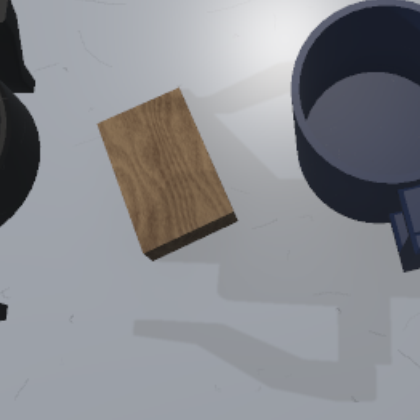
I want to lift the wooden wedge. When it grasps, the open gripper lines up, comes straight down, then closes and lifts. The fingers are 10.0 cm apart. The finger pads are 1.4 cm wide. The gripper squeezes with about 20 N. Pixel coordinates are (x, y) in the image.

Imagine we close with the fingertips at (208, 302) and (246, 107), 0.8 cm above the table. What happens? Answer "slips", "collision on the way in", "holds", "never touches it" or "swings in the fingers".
slips
